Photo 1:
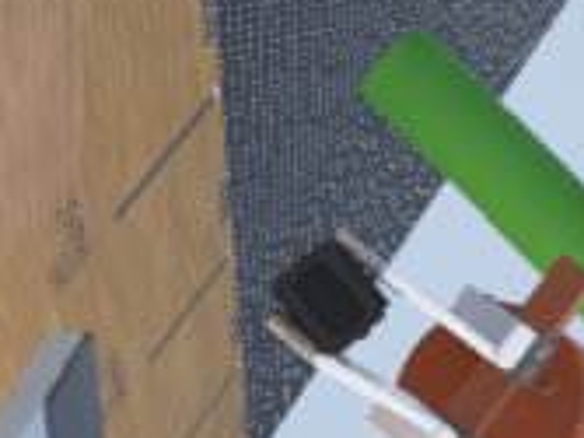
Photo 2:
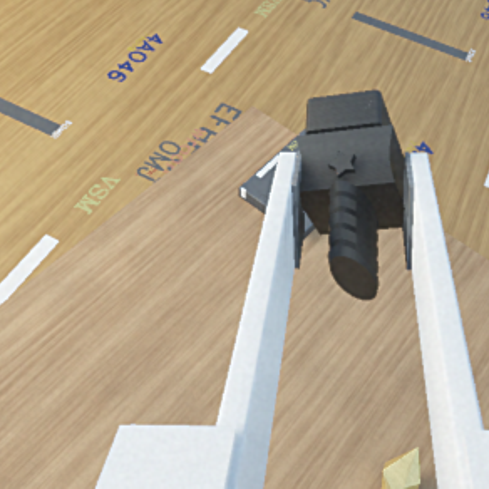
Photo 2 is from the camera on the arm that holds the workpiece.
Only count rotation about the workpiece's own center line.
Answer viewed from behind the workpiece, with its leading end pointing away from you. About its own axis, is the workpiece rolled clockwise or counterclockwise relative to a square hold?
Counterclockwise

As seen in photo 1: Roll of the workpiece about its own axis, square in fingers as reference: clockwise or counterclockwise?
Clockwise

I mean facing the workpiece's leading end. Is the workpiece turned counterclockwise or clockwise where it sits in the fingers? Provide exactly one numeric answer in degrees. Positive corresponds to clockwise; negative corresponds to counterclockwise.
13
